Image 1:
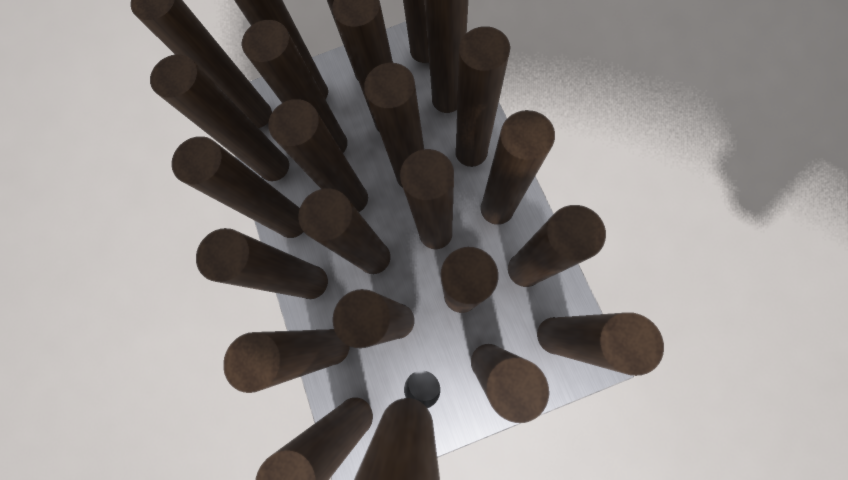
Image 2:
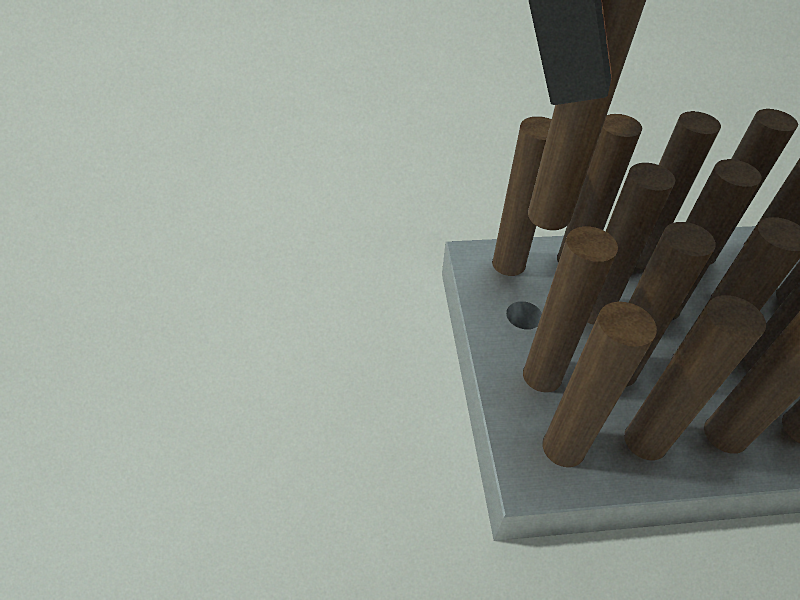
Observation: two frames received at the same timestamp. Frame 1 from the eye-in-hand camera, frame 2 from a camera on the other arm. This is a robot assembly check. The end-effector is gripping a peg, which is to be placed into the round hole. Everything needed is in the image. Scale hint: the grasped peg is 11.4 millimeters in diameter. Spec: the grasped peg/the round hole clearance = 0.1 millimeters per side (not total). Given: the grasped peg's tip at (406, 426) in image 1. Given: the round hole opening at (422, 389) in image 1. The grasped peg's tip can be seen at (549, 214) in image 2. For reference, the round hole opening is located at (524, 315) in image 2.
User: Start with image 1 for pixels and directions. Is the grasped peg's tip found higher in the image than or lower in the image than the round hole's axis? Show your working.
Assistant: Tip at (406, 426), round hole at (422, 389)
Gap along the axis ≈ 41.4 mm
Pushed straight in, it lands at (420, 393)
Its miss has a component of 3.6 px toward the bottom of the picture
Scale that way ≈ 3.35 px/mm
Offset = 3.6 / 3.35 = 1.1 mm
Answer: lower

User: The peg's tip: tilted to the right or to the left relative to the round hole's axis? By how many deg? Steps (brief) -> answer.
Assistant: Tip at (406, 426)
20 mm back along its center line: (402, 456)
If it were straight, that would be at (393, 457)
The difference has a component of 8.6 px to the right
At about 6.1 px/mm, that's 8.6 / 6.1 = 1.4 mm
Its rear end leans asin(1.4 / 20) = 4° that way, so its tip points to the left
Answer: left, 4 degrees
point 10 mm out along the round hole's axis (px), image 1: (419, 395)
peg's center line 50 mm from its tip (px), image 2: (603, 35)
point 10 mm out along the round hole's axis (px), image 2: (530, 294)
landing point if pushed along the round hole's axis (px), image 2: (521, 313)
